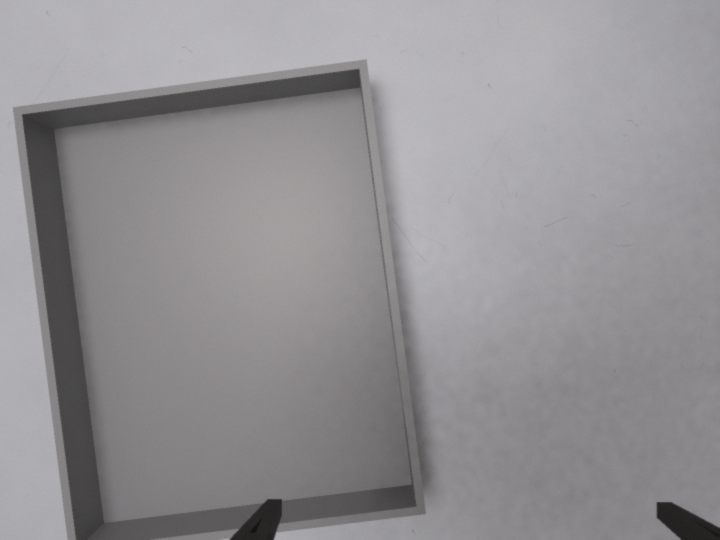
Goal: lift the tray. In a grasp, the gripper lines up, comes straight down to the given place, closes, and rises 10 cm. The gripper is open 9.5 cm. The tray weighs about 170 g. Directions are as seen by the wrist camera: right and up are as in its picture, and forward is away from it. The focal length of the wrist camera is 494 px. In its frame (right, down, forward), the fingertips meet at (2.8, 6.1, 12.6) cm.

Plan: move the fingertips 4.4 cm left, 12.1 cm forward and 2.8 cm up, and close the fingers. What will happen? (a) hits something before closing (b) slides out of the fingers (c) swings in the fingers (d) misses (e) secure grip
e

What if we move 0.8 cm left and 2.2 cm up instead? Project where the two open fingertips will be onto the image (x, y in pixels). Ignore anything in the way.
(251, 420) and (625, 422)
